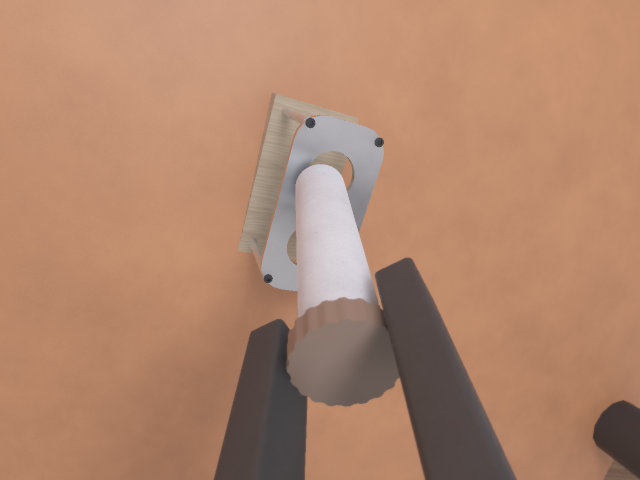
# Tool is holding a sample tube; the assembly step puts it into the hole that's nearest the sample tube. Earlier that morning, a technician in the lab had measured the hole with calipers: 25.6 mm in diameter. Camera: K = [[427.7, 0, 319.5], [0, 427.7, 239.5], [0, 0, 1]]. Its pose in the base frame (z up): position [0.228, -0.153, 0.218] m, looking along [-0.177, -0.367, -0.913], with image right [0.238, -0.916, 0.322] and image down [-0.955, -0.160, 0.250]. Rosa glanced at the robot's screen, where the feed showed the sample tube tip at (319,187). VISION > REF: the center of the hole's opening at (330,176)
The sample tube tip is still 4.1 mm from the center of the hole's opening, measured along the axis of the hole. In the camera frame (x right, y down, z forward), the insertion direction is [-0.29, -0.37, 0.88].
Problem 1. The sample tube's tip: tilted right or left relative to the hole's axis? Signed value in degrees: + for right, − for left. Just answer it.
13

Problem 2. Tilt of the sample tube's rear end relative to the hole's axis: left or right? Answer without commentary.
left

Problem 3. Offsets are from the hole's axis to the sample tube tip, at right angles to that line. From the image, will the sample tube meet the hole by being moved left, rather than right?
No

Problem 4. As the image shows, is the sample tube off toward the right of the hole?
No

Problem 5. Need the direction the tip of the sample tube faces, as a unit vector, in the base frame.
[0.30, -0.19, -0.94]

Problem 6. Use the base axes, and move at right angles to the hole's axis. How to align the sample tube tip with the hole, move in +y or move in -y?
-y

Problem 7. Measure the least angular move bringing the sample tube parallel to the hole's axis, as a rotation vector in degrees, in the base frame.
[11, 10, 1]

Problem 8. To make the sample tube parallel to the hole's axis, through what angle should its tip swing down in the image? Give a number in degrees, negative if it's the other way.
7

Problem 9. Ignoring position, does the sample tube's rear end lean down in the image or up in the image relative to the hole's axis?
down

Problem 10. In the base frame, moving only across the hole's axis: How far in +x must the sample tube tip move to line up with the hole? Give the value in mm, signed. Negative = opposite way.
6

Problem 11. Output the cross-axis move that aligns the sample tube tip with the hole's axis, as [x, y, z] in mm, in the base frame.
[5.8, -5.7, 0.7]

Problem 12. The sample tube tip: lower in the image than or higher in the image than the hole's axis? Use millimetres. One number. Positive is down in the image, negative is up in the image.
4
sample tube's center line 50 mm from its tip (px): (327,235)
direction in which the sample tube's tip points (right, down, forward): [-0.06, -0.49, 0.87]
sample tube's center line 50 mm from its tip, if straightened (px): (356,219)
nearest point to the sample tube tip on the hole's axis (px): (333,178)
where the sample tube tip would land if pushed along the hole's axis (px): (317,185)
